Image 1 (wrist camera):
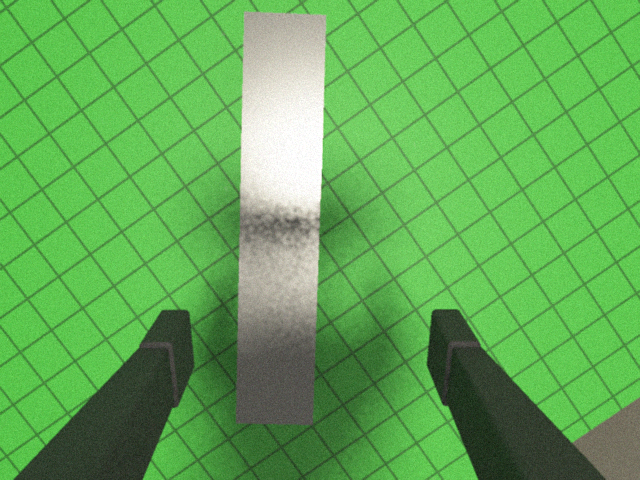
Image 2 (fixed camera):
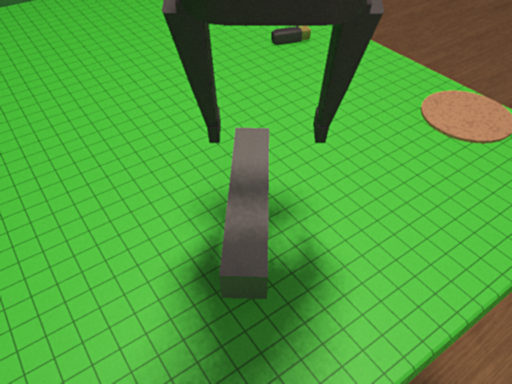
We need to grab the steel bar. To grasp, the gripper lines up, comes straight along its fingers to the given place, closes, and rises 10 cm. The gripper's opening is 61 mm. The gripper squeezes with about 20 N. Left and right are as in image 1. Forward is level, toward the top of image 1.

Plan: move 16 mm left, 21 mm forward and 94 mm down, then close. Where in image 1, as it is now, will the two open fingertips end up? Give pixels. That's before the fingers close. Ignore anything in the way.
(209, 235) and (343, 235)

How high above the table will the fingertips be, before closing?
10 mm

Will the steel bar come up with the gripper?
Yes.

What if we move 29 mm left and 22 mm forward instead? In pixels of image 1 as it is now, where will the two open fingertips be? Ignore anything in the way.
(76, 253) and (317, 253)

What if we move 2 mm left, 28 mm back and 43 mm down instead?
(218, 382) and (390, 382)

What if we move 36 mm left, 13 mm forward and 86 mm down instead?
(158, 255) and (297, 255)

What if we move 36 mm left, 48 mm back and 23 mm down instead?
(100, 466) and (294, 465)

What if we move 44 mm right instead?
(363, 338) and (596, 337)

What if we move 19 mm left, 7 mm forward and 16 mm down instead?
(140, 299) and (350, 299)

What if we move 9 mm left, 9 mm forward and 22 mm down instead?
(178, 287) and (380, 287)
